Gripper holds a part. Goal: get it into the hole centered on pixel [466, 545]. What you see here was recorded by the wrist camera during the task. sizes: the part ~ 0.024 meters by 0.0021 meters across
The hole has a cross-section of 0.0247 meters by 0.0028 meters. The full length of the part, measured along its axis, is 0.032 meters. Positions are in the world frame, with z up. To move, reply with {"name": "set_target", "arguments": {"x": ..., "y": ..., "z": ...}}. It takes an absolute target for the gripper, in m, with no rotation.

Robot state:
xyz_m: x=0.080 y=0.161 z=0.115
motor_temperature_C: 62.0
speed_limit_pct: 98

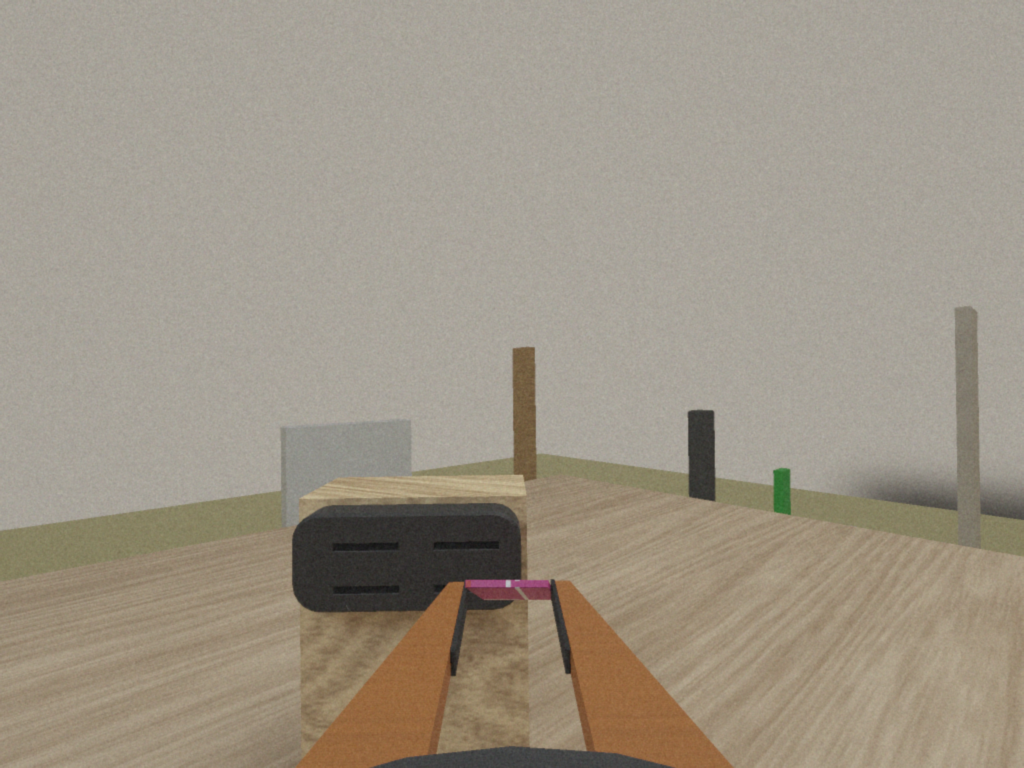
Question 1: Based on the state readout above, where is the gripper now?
x=0.080 y=0.161 z=0.115
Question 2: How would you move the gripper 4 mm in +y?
{"name": "set_target", "arguments": {"x": 0.080, "y": 0.165, "z": 0.115}}
